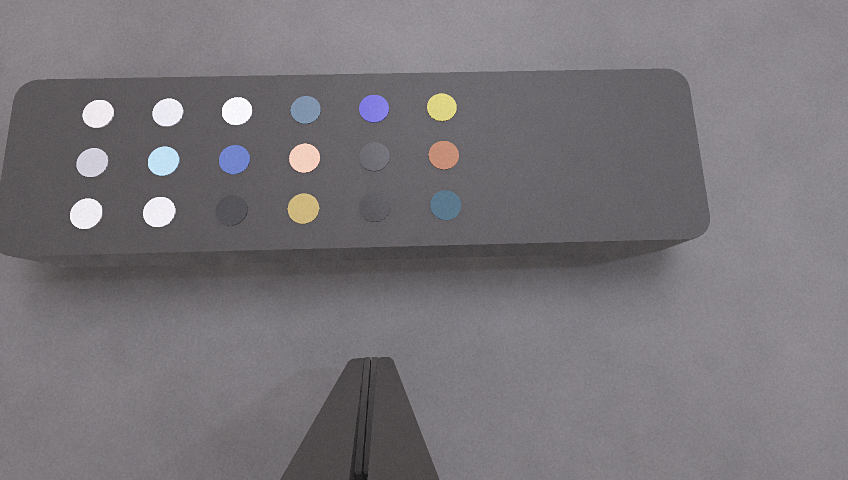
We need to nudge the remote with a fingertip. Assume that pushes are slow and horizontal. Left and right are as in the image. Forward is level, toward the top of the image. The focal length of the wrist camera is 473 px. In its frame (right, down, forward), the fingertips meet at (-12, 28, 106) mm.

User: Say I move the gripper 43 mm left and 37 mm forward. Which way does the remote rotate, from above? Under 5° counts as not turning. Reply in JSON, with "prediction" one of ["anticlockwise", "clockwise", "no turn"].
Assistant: {"prediction": "clockwise"}

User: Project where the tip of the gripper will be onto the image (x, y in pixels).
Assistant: (195, 203)
